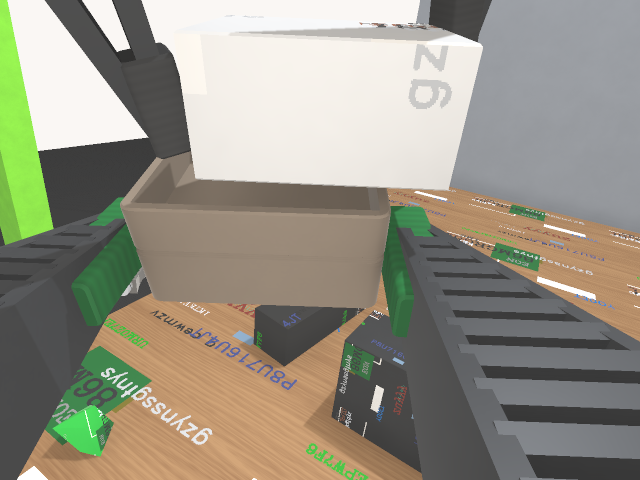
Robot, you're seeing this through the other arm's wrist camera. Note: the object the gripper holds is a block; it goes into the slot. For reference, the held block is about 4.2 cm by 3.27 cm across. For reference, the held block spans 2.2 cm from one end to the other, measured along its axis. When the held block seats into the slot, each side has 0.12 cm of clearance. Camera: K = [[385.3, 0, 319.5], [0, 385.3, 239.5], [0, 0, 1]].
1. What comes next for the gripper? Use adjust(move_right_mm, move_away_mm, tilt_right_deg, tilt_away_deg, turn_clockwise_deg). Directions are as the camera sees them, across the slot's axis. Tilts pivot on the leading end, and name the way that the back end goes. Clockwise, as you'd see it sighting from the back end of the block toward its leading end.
adjust(-11.5, 3.4, -1, -5, 0)
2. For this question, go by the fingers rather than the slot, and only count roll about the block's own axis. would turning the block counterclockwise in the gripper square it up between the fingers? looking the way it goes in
yes
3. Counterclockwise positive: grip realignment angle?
+28°
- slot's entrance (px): [268, 160]
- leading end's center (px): [323, 150]
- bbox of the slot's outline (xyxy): [130, 125, 380, 210]
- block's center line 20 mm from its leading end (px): [328, 39]
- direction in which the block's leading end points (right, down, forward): [-0.04, 0.83, 0.55]
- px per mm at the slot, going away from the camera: 2.2
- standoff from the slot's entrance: 3.7 mm
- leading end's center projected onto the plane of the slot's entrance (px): [323, 167]
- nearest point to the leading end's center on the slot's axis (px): [266, 144]
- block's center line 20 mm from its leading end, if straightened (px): [326, 41]
